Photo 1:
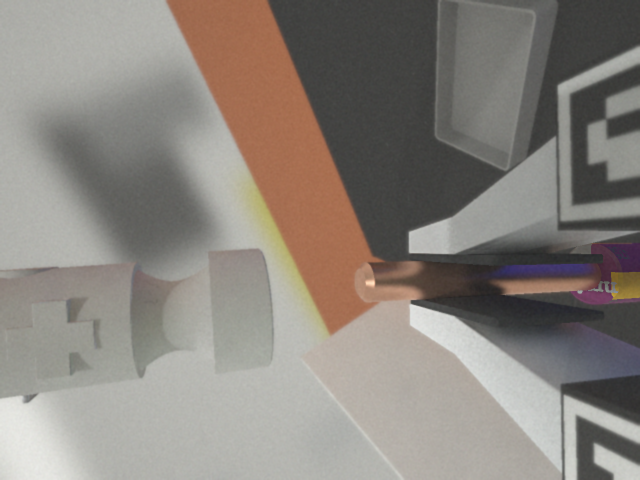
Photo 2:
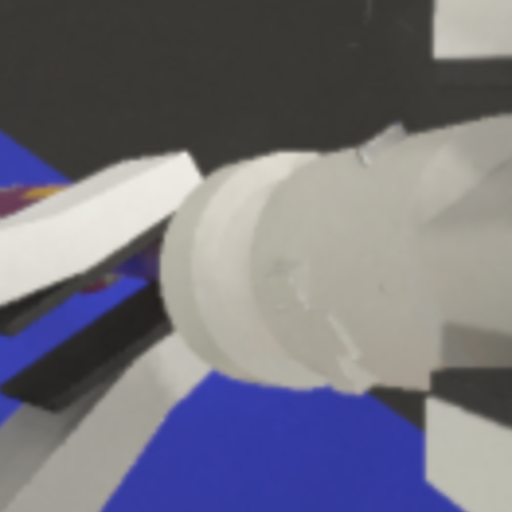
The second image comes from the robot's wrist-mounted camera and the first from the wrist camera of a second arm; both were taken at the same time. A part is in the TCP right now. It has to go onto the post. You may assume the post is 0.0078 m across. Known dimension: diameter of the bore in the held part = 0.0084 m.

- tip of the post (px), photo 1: (359, 282)
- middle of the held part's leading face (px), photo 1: (263, 306)
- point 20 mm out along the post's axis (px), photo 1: (255, 286)
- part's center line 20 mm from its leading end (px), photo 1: (130, 320)
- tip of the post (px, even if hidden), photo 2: (244, 258)
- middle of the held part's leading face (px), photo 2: (263, 270)
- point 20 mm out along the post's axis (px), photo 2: (325, 268)
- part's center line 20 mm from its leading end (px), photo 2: (363, 265)
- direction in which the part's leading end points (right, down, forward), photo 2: [-0.30, 0.16, 0.94]
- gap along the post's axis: 0.0195 m
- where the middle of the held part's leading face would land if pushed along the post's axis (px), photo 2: (190, 260)
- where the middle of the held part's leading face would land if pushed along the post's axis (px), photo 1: (371, 300)
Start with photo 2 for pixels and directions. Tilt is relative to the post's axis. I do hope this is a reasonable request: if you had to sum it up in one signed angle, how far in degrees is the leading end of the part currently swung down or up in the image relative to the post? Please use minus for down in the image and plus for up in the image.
-4.0°
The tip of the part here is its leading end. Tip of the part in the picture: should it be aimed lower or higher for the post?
higher
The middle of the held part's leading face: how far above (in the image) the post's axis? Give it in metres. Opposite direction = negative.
-0.0008
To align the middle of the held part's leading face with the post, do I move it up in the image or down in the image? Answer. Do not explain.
up
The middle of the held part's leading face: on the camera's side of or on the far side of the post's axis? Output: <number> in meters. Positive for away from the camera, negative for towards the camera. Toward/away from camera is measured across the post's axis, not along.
-0.0056
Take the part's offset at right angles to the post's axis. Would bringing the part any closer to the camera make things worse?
Yes
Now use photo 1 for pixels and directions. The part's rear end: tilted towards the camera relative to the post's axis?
no
